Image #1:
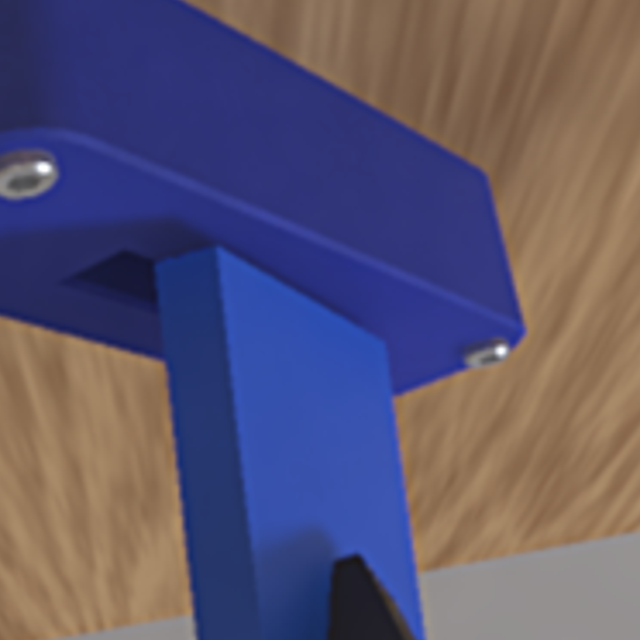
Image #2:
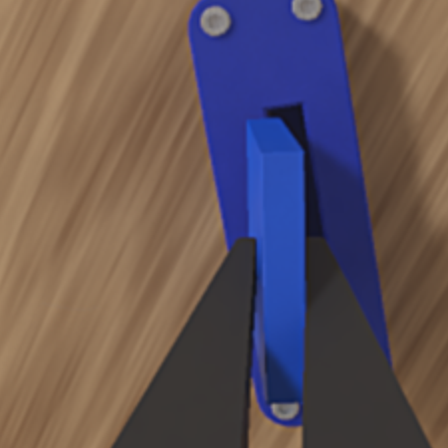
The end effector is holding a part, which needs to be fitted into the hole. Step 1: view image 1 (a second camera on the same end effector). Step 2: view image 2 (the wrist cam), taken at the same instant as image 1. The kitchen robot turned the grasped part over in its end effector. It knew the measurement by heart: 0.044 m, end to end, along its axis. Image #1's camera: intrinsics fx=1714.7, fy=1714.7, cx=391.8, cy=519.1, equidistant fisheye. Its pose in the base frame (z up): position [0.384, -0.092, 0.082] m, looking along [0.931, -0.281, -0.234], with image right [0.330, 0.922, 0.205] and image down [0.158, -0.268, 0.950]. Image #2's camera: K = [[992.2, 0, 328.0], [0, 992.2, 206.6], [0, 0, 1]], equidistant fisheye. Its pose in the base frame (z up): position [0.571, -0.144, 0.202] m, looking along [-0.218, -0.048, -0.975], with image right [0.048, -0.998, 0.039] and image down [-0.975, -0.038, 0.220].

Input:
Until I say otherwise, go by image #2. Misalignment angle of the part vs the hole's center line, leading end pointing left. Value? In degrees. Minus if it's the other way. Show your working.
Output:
Leading end at [264, 219]
30 mm back along its center line: [277, 259]
If it were straight, that would be at [260, 264]
The difference has a component of 16.9 px right
At about 6.35 px/mm, that's 16.9 / 6.35 = 2.7 mm
Its back end leans asin(2.7 / 30) = 5° that way, so its leading end points left
Answer: 5
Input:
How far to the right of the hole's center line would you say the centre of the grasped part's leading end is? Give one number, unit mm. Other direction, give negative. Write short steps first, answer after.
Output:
Leading end at [264, 219], hole at [301, 207]
Gap along the axis ≈ 2.2 mm
Pushed straight in, it lands at [265, 217]
Its miss has a component of 36.2 px left
Scale that way ≈ 5.3 px/mm
Offset = 36.2 / 5.3 = 6.8 mm
Answer: -6.8
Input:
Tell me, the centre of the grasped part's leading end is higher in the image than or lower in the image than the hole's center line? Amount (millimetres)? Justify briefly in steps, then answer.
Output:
Leading end at [264, 219], hole at [301, 207]
Gap along the axis ≈ 2.2 mm
Pushed straight in, it lands at [265, 217]
Its miss has a component of 9.0 px toward the bottom of the picture
Scale that way ≈ 5.17 px/mm
Offset = 9.0 / 5.17 = 1.7 mm
Answer: 1.7 mm lower
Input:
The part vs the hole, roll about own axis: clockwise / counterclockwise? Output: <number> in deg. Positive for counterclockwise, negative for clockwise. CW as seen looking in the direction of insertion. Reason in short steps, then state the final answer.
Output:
Across its leading end, its midline runs from [248, 220] to [280, 219]
Matched to the hole, that would run from [248, 222] to [280, 216]
So it's rolled about 9° clockwise
Answer: -9
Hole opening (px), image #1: [222, 310]
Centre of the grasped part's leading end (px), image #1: [280, 304]
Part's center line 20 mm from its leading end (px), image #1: [306, 509]
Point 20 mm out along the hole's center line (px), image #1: [259, 504]
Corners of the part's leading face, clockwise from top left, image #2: [246, 119], [279, 118], [282, 315], [250, 317]
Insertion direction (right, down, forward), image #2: [-0.04, -0.22, 0.97]
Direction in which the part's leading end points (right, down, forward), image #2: [-0.13, -0.20, 0.97]
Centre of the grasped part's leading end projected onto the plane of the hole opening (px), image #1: [276, 283]
